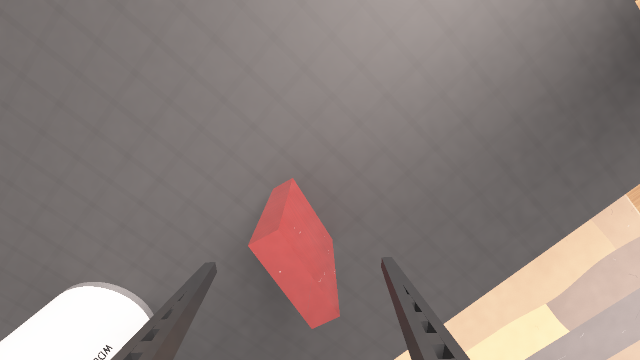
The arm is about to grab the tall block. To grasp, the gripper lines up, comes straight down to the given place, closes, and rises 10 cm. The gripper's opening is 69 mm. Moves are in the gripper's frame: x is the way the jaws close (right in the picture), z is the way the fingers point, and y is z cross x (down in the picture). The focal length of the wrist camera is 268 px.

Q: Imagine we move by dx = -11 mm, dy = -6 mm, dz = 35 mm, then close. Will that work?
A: Yes

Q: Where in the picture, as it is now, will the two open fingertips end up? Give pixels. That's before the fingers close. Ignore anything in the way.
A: (216, 217) and (345, 214)

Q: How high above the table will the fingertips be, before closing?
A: 28 mm

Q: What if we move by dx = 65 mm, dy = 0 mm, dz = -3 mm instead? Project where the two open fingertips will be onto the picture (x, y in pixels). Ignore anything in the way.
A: (373, 267) and (543, 263)
